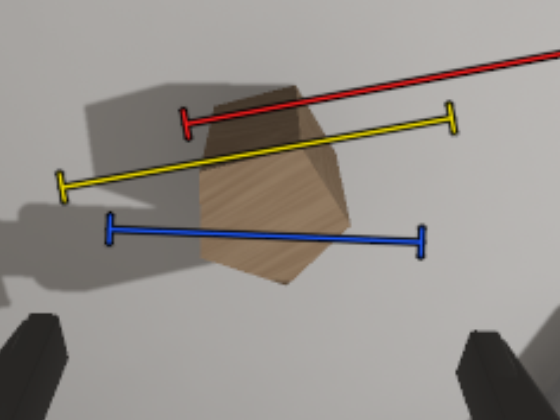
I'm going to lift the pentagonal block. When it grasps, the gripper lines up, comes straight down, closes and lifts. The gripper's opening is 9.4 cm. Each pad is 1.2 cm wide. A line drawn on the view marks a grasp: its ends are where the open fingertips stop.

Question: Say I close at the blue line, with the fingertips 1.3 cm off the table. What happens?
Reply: A finger catches its edge, and pushes it aside.
